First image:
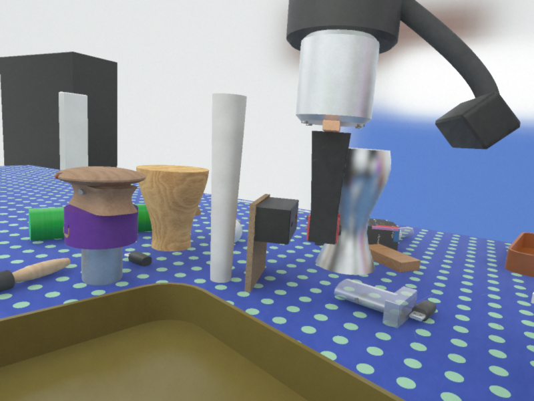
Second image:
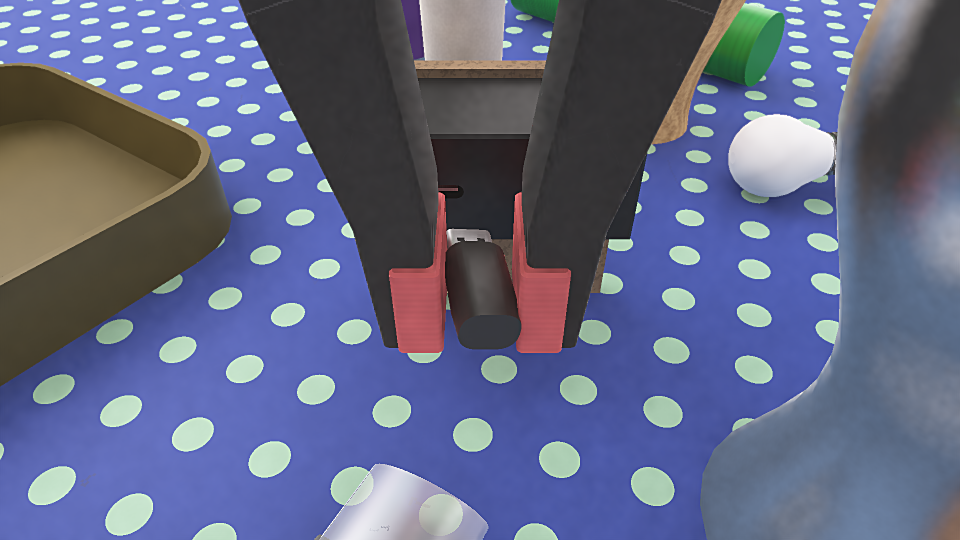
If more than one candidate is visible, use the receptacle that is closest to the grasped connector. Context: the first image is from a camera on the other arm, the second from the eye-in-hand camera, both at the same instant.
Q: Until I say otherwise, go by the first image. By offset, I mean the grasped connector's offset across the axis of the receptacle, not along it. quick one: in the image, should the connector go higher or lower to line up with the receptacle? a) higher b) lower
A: a

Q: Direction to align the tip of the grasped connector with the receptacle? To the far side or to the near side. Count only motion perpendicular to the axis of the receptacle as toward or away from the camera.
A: near side

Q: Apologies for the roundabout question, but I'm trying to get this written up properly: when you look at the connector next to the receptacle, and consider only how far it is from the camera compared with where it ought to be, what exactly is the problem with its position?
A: It's too far from the camera

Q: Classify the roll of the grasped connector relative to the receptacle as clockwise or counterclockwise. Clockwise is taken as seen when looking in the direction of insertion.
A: clockwise

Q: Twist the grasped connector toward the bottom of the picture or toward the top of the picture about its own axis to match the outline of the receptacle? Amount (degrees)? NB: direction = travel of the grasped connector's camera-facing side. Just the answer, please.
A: down, 9 degrees

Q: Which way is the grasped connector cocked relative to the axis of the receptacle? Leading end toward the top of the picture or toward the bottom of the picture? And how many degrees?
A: down, 2 degrees

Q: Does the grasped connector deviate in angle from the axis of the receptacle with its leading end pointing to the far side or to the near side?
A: near side

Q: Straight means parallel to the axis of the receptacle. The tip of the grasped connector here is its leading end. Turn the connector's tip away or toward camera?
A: away

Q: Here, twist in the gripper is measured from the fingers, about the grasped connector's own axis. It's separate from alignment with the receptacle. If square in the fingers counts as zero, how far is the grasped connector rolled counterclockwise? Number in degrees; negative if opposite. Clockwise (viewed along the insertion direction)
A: -9
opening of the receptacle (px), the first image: (291,224)
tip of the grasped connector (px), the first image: (305,227)
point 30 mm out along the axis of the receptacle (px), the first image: (334,228)
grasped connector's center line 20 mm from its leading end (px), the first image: (333,229)
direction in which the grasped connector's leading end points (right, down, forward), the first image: [-1.00, -0.07, 0.03]
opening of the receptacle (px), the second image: (440,191)
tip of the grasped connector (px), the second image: (467,234)
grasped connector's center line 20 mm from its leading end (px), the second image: (485,310)
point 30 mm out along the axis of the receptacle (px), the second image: (431,301)
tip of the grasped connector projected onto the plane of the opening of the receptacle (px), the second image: (468,203)
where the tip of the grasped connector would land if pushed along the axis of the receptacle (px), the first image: (292,226)

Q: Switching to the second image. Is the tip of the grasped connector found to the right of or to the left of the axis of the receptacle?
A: right

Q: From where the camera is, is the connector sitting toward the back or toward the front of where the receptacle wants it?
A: back

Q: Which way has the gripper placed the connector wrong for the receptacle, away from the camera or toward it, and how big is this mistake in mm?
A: Away from the camera, 2.4 mm.
